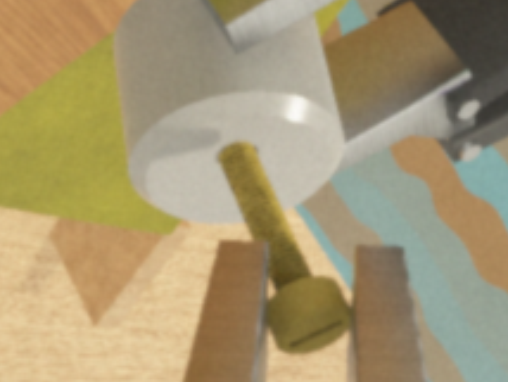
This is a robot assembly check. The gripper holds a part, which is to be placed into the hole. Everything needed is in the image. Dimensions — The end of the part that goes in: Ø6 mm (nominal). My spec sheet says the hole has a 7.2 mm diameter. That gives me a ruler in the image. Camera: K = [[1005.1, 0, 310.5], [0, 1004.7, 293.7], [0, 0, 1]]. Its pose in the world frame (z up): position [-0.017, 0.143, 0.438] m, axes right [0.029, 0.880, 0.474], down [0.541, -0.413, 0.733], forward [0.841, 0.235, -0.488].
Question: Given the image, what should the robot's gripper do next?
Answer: Tilt the part's rear end 11° left and 4° away from the camera, pivoting on its tip. Shift the part 7 mm away from the camera. Then guide it straight in.
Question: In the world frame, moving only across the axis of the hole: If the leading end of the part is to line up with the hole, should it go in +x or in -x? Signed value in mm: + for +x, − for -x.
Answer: 7
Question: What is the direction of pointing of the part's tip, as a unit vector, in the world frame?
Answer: [-0.03, 0.13, -0.99]
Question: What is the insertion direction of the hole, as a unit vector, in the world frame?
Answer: [-0.11, 0.31, -0.95]
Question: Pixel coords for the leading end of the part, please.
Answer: (235, 153)
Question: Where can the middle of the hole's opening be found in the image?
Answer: (237, 155)
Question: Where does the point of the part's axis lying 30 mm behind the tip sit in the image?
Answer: (306, 311)
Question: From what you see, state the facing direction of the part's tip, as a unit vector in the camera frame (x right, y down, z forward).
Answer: [-0.36, -0.79, 0.49]
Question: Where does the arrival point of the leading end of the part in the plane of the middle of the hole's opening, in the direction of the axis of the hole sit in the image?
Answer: (231, 131)
